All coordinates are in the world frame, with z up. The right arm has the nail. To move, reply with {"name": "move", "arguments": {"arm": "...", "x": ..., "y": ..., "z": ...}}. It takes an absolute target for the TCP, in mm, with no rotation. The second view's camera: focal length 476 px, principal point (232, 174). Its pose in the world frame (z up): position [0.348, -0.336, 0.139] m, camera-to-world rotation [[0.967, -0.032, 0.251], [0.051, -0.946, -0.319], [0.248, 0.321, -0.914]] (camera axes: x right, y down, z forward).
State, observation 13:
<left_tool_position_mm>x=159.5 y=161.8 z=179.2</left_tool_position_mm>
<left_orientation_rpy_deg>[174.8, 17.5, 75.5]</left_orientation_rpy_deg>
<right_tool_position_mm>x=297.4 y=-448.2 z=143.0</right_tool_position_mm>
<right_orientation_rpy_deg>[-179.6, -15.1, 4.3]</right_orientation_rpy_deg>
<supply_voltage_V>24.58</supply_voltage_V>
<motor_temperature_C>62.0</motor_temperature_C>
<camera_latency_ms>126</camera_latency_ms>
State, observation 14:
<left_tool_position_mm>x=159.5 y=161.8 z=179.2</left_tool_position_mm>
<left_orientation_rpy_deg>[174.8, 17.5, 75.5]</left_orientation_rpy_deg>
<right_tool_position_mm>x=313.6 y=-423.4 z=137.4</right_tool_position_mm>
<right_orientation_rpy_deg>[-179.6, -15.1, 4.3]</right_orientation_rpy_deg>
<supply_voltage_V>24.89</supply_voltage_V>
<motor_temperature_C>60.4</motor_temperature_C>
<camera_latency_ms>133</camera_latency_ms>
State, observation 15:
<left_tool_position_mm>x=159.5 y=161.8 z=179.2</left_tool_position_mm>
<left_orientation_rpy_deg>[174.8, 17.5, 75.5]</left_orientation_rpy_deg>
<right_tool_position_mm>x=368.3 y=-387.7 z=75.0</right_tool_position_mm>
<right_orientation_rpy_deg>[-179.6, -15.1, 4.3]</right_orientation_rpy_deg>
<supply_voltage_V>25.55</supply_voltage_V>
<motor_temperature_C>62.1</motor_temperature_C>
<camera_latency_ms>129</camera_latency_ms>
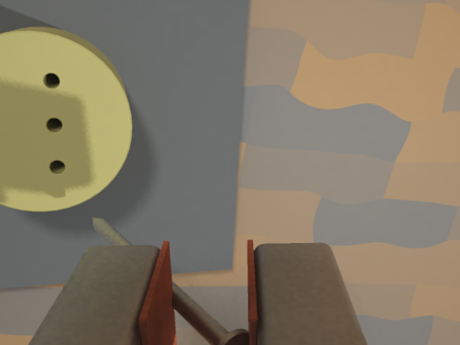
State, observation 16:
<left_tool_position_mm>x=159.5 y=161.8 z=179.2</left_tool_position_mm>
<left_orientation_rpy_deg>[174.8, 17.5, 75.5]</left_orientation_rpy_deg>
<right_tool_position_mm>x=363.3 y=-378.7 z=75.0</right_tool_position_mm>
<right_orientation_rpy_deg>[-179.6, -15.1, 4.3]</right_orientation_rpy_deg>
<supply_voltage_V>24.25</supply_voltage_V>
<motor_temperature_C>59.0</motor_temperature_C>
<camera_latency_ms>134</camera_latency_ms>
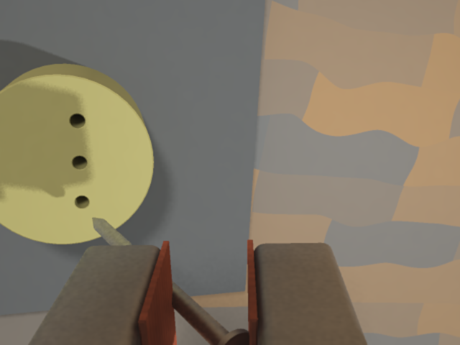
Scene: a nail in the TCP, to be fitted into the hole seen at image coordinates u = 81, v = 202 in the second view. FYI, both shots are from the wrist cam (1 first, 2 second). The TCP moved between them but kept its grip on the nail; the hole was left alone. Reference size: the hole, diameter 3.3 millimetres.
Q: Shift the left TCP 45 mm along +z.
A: {"name": "move", "arguments": {"arm": "left", "x": 159.5, "y": 161.8, "z": 224.2}}

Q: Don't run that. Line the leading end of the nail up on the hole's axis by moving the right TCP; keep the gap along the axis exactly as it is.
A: {"name": "move", "arguments": {"arm": "right", "x": 360.5, "y": -378.6, "z": 75.0}}
